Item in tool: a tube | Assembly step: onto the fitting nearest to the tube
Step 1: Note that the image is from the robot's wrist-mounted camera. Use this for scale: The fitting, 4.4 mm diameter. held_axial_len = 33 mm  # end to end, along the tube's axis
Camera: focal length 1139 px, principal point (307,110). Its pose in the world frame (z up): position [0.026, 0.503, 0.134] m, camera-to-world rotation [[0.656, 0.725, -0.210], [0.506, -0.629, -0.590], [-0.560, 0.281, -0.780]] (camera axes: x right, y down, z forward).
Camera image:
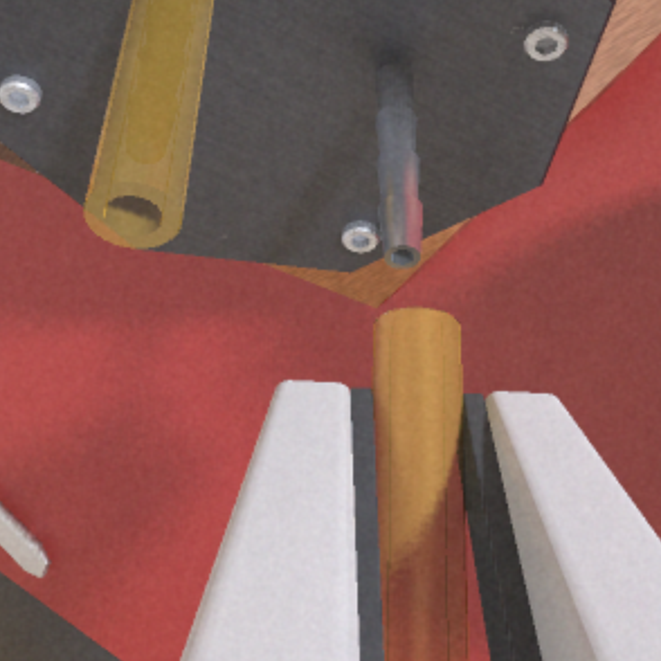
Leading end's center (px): (416,323)
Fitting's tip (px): (402,257)
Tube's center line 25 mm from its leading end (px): (417,617)
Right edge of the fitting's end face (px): (420,256)
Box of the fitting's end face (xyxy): [384, 245, 420, 269]
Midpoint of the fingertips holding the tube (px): (414,419)
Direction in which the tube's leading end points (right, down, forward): [0.05, -0.83, 0.56]
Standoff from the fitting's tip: 5.0 mm
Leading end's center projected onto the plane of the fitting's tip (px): (414,280)
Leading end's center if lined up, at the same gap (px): (404,300)

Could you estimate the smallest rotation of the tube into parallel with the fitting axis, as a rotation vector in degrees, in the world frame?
[-10, -6, 8]

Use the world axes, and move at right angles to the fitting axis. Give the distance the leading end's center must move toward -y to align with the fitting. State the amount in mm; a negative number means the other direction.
-2.3

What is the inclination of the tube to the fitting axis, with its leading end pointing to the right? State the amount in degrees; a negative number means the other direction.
+3

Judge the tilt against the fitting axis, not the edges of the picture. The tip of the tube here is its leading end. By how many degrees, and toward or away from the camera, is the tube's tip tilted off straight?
14 degrees, toward the camera.

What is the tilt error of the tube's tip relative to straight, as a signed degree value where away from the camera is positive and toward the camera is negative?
-14°

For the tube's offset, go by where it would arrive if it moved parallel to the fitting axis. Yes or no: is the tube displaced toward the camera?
No

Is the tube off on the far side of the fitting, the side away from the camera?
Yes
